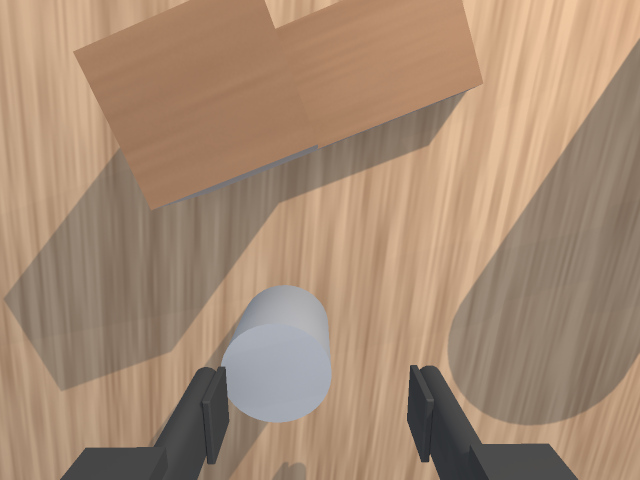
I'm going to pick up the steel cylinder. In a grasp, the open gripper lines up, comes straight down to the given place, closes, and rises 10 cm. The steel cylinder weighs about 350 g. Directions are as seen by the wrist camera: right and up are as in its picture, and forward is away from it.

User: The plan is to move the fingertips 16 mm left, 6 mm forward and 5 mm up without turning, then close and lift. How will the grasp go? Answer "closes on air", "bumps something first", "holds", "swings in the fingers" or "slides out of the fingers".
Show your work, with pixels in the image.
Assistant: Open fingertips: [188, 373] and [359, 371]
Their height above the table: 34 mm
Way in: clear.
The fingers overlap it by 4 mm from their tips.
Width at the pads: 38 mm
Once gripped, the pads press on it head-on.
Weight: about 350 g
Center of mass: [281, 346], 1 mm horizontally from the middle of where it's gripped
The pads can hold that.
Answer: holds
